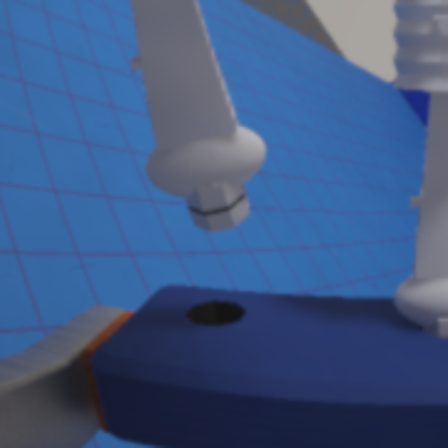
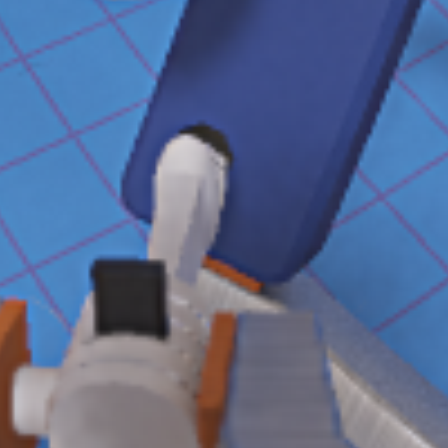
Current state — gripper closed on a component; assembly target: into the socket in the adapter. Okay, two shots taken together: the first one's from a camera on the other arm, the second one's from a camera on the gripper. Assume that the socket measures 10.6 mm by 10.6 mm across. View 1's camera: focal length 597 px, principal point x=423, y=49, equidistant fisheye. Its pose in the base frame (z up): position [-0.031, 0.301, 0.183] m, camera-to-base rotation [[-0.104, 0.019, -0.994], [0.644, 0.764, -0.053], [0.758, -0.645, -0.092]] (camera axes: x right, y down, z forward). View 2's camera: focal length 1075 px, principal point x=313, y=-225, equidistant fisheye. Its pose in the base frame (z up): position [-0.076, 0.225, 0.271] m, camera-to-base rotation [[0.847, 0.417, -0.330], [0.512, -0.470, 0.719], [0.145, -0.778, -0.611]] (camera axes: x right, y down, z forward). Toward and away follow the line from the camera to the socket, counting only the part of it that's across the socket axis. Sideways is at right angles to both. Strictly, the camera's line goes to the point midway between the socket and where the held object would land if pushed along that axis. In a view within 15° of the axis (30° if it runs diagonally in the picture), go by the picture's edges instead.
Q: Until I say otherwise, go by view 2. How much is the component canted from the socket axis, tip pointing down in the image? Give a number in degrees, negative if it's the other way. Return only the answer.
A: -19

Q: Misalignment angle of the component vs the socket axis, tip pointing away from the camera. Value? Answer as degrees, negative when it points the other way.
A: +10

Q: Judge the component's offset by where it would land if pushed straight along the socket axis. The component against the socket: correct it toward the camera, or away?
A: away

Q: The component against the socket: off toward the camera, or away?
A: toward the camera
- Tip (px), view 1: x=221, y=214
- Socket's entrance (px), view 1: x=216, y=313
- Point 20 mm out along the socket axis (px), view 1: x=206, y=209
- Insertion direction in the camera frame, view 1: [0.00, 1.00, 0.02]
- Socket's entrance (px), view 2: x=202, y=155
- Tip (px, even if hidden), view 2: x=194, y=169
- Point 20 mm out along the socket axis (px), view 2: x=149, y=179
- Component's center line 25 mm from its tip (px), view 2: x=174, y=251
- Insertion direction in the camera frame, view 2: [0.30, 0.15, 0.94]
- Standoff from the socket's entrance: 21.2 mm
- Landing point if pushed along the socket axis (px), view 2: x=246, y=144
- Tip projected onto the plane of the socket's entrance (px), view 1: x=232, y=331

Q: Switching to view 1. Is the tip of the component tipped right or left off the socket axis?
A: Right

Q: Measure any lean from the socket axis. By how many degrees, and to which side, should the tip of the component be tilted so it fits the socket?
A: 12° to the left
